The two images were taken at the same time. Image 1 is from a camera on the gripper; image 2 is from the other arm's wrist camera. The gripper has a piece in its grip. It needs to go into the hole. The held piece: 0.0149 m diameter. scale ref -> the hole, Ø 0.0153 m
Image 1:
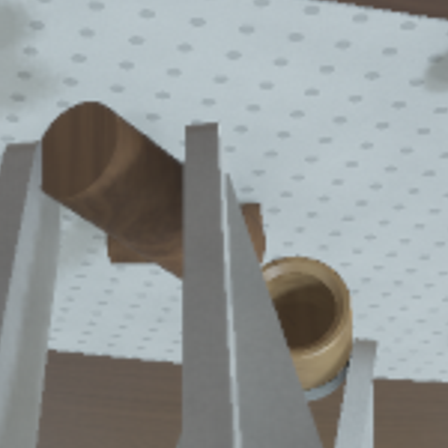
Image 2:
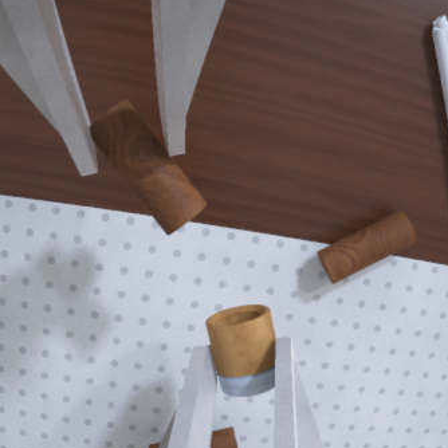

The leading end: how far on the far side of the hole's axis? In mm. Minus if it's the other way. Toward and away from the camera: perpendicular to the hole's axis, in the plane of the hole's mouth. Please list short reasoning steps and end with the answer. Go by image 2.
Image 2: leading end at (187, 219), hole at (237, 314)
Image 1: leading end at (225, 253), hole at (294, 306)
Let g be the gap along the axis, d the offset away from image 2's camera, and s the offset to the right in image 2
s ≈ -9.1 mm
In image 2 it looks 30.3 mm out along the axis: 0.96 g + 0.28 d + 0.01 s = 30.3
In image 1 it looks 9.8 mm out along the axis: 0.41 g + 0.91 d - 0.1 s = 9.8
Solving: g = 33.2 mm, d = -5.2 mm
=> -5.2

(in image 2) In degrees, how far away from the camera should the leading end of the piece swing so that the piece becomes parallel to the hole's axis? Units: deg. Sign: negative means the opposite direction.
-1

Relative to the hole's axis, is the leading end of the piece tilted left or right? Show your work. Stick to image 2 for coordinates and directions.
Leading end at (187, 219)
30 mm back along its center line: (124, 138)
If it were straight, that would be at (168, 118)
The difference has a component of 46.5 px left
At about 3.46 px/mm, that's 46.5 / 3.46 = 13.4 mm
Its tail end leans asin(13.4 / 30) = 27° that way, so its leading end points right
=> right
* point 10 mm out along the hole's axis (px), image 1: (290, 283)
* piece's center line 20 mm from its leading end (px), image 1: (152, 203)
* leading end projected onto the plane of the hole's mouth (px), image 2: (210, 325)
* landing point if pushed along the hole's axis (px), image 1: (244, 333)

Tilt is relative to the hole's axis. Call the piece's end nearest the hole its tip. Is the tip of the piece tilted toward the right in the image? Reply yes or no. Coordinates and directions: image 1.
yes

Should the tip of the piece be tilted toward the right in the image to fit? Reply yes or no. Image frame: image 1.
no

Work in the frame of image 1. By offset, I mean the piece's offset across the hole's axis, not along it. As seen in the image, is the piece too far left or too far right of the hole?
Too far left

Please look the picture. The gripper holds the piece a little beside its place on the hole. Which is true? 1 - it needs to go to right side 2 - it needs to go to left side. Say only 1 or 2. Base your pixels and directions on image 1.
1
